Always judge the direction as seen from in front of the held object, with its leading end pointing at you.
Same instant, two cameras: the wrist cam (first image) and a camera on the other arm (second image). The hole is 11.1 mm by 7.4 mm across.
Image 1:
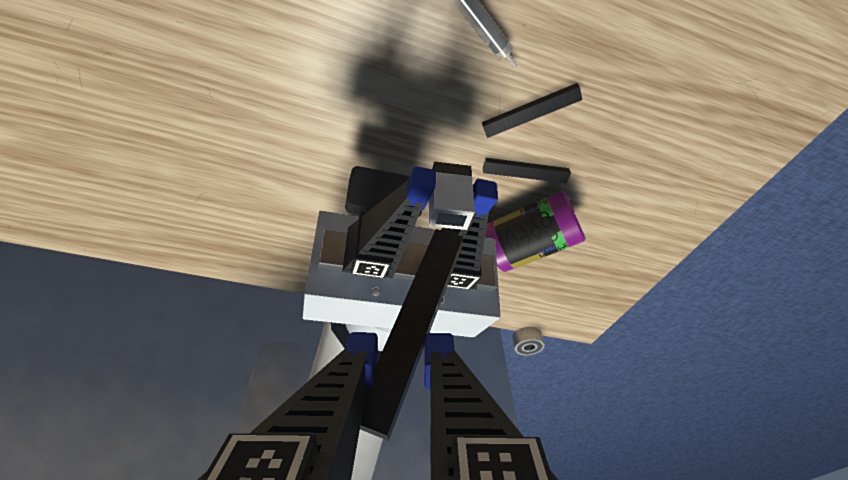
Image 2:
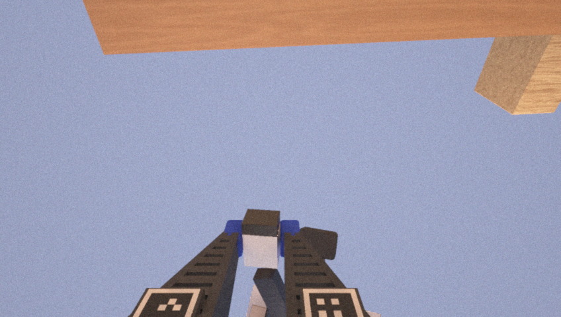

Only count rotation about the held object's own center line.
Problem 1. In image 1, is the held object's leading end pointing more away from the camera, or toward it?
away
